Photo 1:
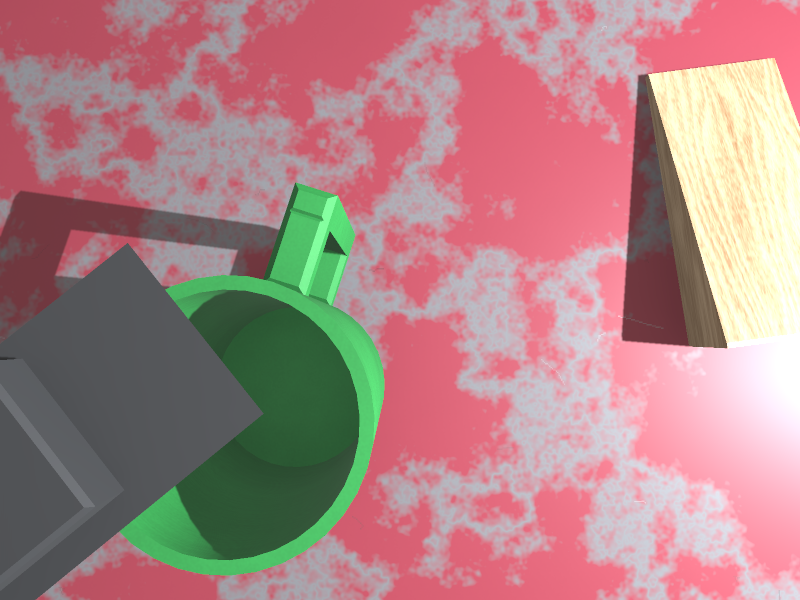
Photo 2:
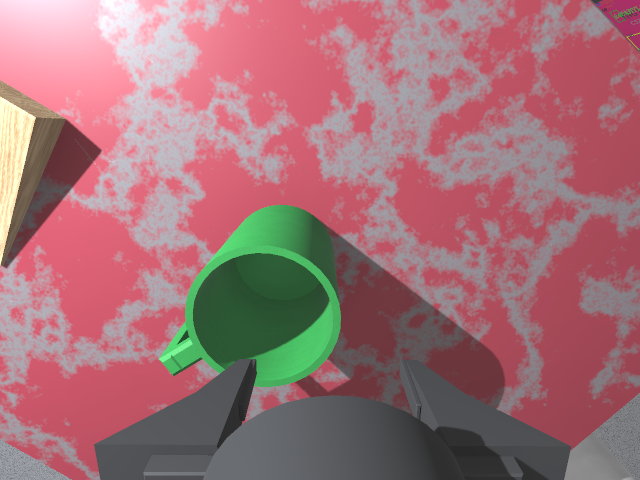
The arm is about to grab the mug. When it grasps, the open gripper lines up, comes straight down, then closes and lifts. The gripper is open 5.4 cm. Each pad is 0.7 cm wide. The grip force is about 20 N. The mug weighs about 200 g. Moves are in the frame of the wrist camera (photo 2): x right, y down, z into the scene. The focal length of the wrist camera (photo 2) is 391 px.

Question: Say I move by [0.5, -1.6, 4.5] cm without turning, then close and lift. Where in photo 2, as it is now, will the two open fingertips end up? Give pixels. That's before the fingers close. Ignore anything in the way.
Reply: [281, 305] and [390, 305]

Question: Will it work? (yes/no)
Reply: yes

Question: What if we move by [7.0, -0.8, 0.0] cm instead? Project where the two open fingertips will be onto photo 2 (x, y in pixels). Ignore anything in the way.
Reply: [442, 345] and [585, 345]

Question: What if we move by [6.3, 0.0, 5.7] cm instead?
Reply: [395, 331] and [498, 331]

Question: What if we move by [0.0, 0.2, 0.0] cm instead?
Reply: [256, 371] and [399, 371]
